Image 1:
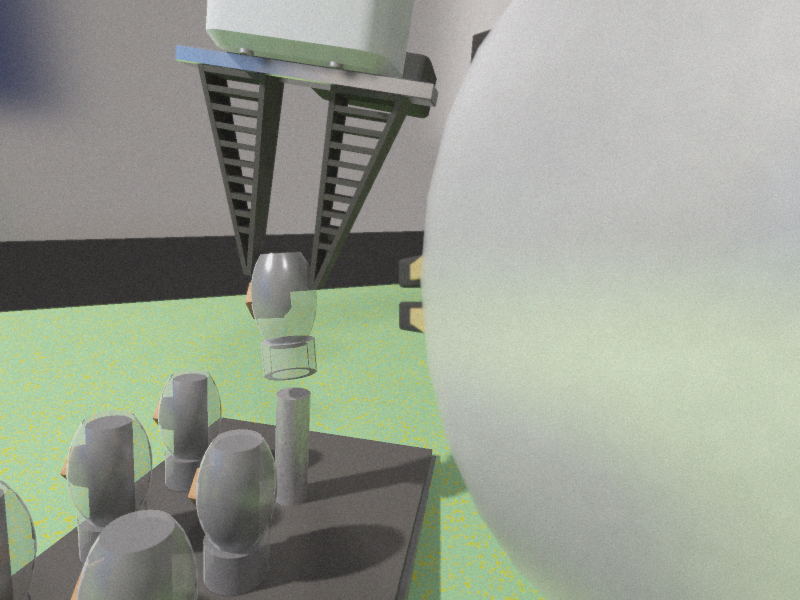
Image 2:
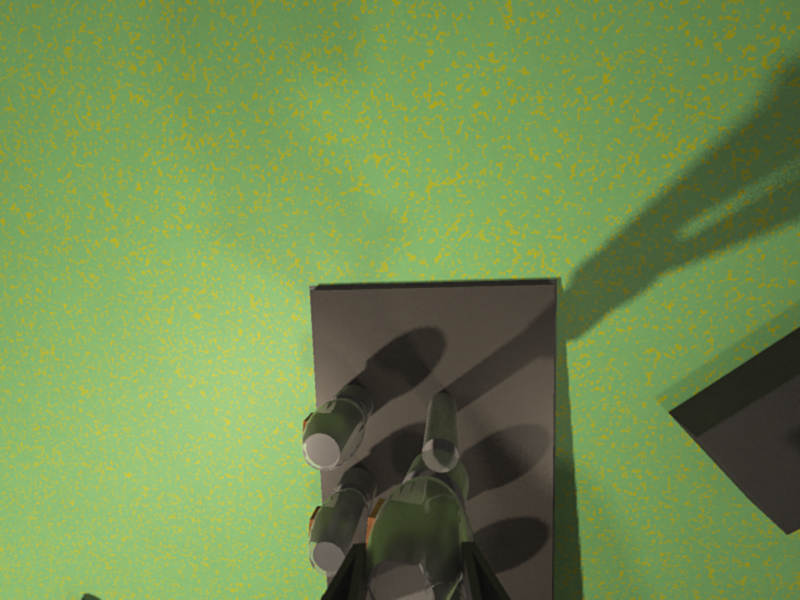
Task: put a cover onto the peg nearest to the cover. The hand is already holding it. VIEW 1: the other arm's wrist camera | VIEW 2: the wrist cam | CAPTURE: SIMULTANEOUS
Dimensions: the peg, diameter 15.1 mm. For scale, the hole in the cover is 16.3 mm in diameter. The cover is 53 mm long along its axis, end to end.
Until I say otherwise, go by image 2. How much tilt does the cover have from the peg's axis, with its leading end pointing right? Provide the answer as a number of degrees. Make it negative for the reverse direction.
+9

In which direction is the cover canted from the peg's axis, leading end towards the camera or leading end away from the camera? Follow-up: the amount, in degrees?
Away, 3 degrees

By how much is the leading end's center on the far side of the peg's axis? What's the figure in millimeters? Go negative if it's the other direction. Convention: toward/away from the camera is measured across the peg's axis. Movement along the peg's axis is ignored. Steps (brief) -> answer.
Image 2: leading end at (439, 478), peg at (440, 455)
Image 1: leading end at (290, 373), peg at (293, 393)
Let g be the gap along the axis, d the offset away from image 2's camera, and s the offset to the right in image 2
s ≈ 0.0 mm
In image 2 it looks 8.2 mm out along the axis: 0.5 g + 0.87 d = 8.2
In image 1 it looks 8.6 mm out along the axis: 0.93 g - 0.34 d - 0.16 s = 8.6
Solving: g = 10.5 mm, d = 3.4 mm
=> +3.4
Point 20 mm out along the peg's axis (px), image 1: (295, 350)
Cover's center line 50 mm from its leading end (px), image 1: (281, 259)
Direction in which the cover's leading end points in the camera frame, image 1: [0.06, 0.99, 0.10]
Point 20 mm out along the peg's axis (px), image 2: (438, 485)
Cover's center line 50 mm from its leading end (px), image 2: (403, 583)
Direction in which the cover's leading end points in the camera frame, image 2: [0.28, -0.04, 0.96]
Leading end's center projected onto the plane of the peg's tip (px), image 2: (439, 463)
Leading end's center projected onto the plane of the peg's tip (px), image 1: (290, 396)
